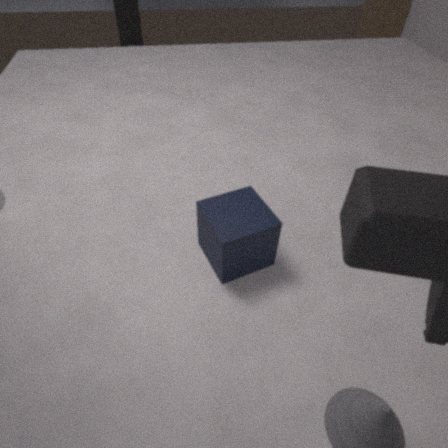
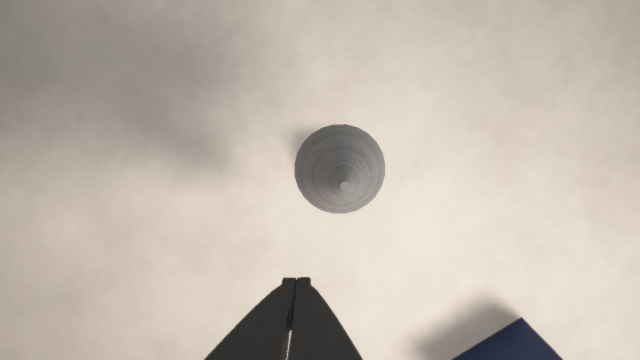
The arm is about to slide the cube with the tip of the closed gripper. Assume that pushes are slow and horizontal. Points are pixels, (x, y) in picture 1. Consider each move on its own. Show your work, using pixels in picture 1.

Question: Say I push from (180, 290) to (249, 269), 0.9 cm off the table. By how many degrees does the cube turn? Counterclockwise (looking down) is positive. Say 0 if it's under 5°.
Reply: Center of mass: (236, 234)
Looking along the push, its line passes 3.1 cm right of the center of mass.
Pushing on the right turns it counterclockwise.
Answer: 43

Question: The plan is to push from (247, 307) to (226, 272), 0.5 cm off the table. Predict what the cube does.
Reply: Center of mass: (236, 234)
Looking along the push, its line passes 2.2 cm left of the center of mass.
Pushing on the left turns it clockwise.
Answer: It slides, and turns clockwise by about 25° (seen from above).

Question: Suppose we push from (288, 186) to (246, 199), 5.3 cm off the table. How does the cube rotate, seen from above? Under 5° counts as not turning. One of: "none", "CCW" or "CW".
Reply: Center of mass: (236, 234)
Looking along the push, its line passes 2.2 cm right of the center of mass.
Pushing on the right turns it counterclockwise.
Answer: CCW
